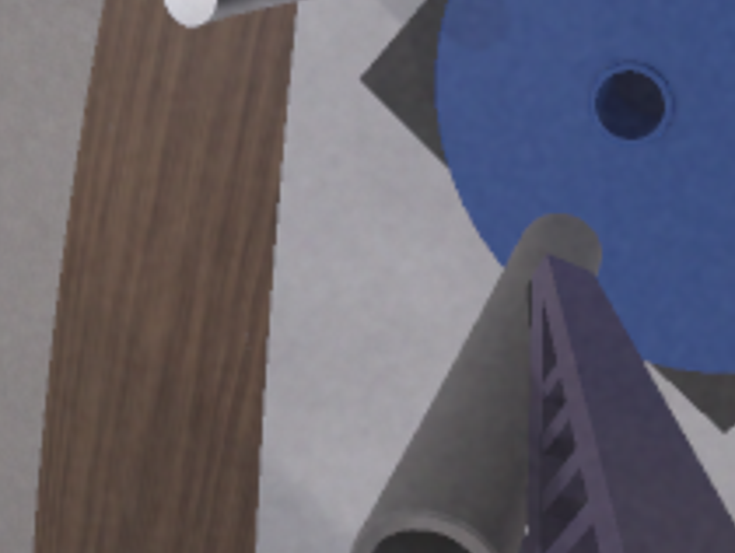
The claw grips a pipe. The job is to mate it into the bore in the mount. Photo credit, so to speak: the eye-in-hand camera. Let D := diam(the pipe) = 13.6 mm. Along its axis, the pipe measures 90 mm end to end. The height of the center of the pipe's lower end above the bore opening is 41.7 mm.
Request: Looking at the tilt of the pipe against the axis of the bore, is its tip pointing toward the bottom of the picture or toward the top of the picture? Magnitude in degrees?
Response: Down, 3°
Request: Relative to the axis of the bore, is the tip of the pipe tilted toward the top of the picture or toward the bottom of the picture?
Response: Down
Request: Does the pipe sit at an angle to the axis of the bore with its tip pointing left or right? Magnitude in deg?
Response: Left, 8°
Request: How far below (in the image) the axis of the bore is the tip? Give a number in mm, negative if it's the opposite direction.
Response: 15.1
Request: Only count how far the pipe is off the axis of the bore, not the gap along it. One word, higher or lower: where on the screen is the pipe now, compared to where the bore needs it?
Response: lower
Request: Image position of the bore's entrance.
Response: (629, 105)
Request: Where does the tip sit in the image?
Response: (559, 253)
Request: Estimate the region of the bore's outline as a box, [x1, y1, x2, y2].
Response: [595, 70, 664, 139]
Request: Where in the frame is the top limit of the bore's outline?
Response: (631, 70)
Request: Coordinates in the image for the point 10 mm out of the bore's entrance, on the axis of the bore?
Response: (619, 117)
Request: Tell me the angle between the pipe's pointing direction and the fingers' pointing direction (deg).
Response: 18°
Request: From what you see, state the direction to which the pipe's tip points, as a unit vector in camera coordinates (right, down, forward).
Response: [0.20, -0.12, 0.97]
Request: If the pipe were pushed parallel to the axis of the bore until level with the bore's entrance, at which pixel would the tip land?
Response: (613, 178)
